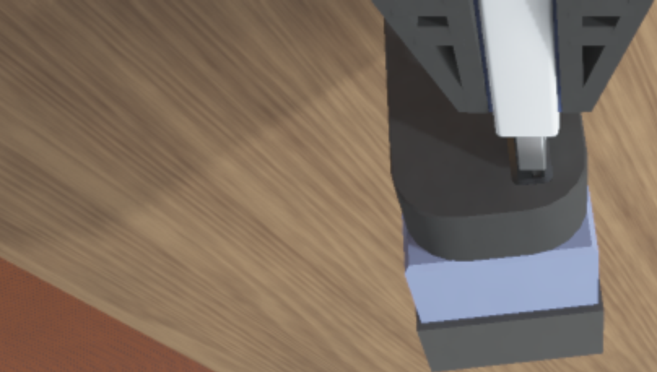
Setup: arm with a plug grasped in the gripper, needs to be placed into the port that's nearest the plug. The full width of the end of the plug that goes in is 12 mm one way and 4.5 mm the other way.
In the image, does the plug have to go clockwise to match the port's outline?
No.

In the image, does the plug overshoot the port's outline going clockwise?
Yes.

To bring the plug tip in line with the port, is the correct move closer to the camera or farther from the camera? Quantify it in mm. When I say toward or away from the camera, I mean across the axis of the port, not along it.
closer, 0.2 mm

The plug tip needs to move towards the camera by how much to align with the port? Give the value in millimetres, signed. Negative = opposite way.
0.2

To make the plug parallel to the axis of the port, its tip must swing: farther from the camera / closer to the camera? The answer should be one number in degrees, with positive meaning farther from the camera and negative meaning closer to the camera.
0

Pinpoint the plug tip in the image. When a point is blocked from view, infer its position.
(532, 142)

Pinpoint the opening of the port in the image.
(528, 149)

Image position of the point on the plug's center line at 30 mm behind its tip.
(521, 4)

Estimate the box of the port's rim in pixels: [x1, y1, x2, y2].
[512, 120, 546, 180]

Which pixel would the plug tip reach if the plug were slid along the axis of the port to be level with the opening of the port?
(533, 148)

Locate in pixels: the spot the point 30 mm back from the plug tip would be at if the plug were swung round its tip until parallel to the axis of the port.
(521, 4)
